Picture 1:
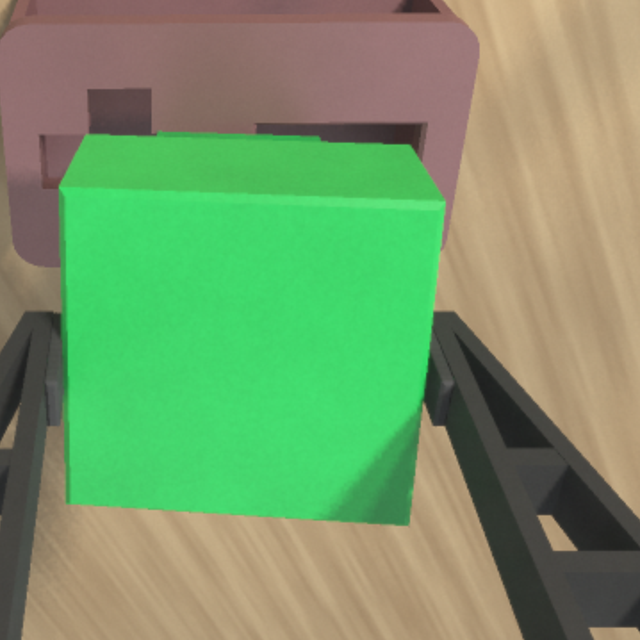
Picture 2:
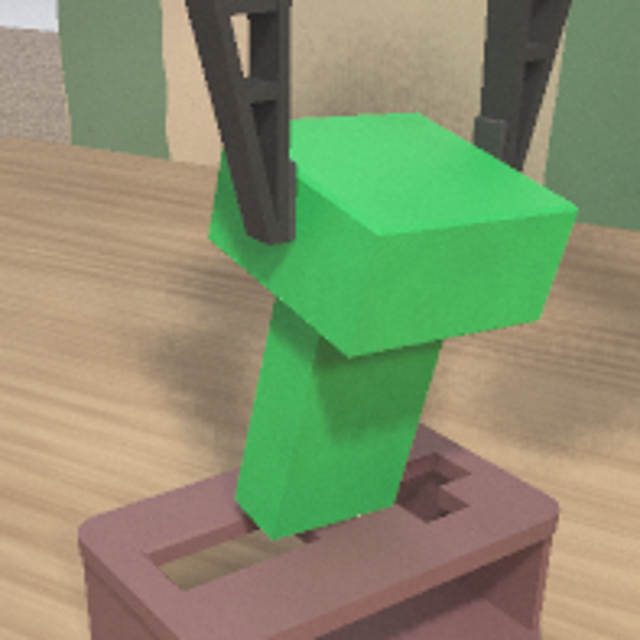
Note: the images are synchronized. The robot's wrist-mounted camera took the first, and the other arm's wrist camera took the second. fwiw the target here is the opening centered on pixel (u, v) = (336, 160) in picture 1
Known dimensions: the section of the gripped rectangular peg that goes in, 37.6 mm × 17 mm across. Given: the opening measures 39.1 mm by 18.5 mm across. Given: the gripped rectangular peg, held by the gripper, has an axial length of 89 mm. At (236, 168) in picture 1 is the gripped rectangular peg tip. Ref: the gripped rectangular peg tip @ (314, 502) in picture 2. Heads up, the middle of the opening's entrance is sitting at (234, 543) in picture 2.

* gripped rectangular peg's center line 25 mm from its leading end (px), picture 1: (237, 206)
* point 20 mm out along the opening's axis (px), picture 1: (353, 204)
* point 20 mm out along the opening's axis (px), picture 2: (232, 472)
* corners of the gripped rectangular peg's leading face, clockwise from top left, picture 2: (234, 499), (353, 468), (393, 505), (272, 540)
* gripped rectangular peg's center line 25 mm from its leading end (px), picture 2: (335, 420)
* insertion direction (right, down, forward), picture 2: [0.01, 0.86, 0.50]
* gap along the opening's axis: 3.3 mm
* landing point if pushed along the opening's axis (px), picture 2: (314, 513)
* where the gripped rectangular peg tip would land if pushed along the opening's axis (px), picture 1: (235, 161)
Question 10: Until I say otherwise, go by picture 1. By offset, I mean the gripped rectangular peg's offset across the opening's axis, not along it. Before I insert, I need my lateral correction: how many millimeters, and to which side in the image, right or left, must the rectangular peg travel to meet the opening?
23.2 mm, right
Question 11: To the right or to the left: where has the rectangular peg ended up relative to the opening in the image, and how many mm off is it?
To the left, 23.2 mm
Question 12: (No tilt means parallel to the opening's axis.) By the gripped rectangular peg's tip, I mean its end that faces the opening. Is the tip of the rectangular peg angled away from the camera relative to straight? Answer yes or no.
yes
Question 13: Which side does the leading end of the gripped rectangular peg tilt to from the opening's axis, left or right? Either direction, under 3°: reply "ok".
ok
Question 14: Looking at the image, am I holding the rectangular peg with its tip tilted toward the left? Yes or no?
No
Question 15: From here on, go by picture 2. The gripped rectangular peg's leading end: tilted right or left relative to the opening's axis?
left
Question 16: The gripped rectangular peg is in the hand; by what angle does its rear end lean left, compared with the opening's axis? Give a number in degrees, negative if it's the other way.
-10
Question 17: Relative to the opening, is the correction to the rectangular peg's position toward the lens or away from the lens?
Toward the lens
